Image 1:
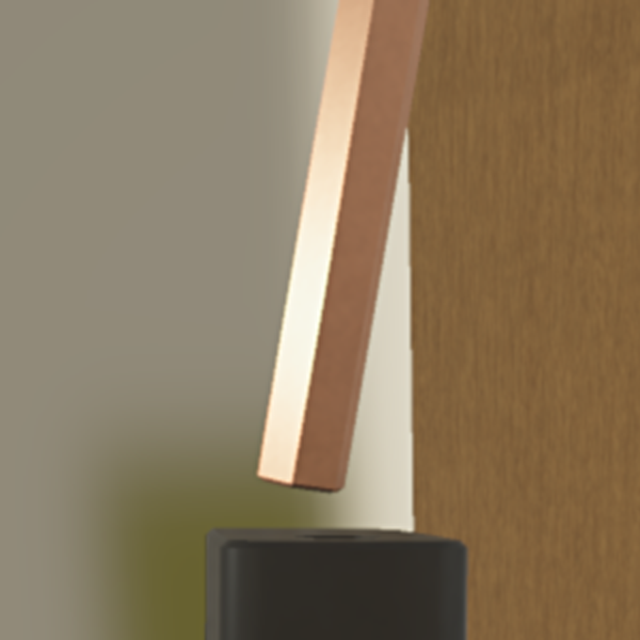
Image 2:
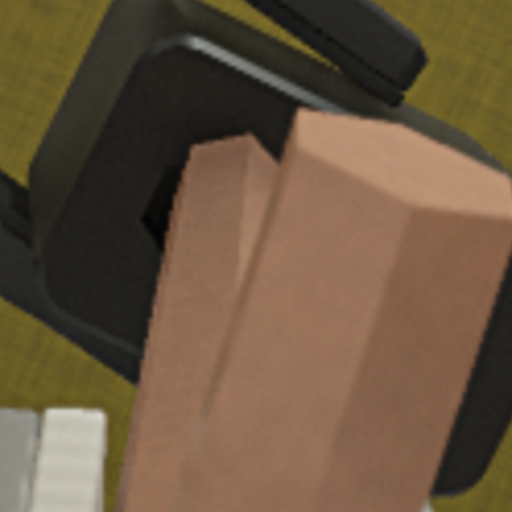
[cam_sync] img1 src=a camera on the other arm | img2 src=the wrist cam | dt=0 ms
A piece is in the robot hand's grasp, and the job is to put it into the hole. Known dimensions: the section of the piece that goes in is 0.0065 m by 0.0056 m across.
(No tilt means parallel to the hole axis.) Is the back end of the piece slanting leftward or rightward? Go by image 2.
It slants leftward.
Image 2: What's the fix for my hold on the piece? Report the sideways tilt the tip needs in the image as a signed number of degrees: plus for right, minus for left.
-8.6°
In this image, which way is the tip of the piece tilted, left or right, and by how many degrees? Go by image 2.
Right, 8.6 degrees
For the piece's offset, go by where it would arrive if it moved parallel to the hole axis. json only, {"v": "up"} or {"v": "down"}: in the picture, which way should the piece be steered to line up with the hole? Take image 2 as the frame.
{"v": "down"}
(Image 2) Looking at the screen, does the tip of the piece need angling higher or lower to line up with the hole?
Lower
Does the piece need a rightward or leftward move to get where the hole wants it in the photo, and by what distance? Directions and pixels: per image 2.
Leftward, 1.4 mm
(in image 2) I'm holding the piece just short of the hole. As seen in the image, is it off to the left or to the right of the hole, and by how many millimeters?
To the right, 1.4 mm
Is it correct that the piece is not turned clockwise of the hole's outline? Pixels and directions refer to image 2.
Yes
